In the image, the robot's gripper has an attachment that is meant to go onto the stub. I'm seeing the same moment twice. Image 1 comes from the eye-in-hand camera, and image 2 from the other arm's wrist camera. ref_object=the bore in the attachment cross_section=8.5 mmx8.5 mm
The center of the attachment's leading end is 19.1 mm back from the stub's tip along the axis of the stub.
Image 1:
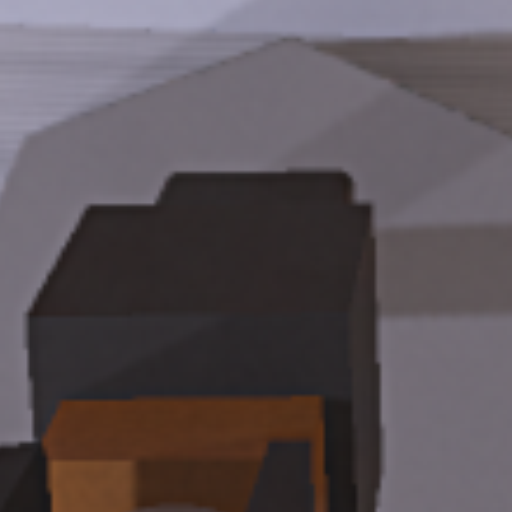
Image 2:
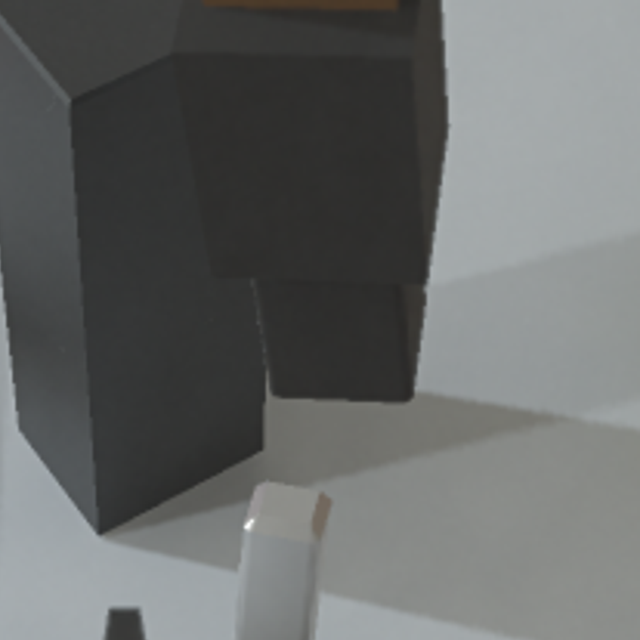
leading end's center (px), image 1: (263, 260)
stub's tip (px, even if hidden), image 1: (204, 289)
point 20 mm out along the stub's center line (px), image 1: (211, 295)
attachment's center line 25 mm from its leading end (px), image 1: (231, 356)
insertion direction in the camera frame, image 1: [-0.18, -0.08, 0.98]
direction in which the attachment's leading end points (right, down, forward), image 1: [-0.04, -0.33, 0.94]
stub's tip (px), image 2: (289, 502)
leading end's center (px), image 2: (349, 346)
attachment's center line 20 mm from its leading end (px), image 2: (333, 206)
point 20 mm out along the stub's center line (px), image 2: (306, 348)
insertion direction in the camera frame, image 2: [-0.09, 0.73, 0.68]
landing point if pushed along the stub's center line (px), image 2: (330, 493)
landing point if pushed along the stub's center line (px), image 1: (252, 257)
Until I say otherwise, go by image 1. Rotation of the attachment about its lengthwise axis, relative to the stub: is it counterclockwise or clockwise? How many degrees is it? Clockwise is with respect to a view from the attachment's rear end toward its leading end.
counterclockwise, 3.3 degrees
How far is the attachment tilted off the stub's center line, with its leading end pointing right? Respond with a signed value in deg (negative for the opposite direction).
7.7
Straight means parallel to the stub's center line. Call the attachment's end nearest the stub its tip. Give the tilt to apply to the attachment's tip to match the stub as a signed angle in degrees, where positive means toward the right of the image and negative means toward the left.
-7.7°
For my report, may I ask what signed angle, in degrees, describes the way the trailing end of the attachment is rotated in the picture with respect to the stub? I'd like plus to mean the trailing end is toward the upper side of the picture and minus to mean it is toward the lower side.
-14.6°
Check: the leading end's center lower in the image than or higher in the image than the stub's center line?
higher
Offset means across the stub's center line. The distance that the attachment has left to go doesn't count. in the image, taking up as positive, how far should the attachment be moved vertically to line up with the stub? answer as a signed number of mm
-2.7 mm
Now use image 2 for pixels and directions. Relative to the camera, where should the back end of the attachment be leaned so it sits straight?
Away from the camera
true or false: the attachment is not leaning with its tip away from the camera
false
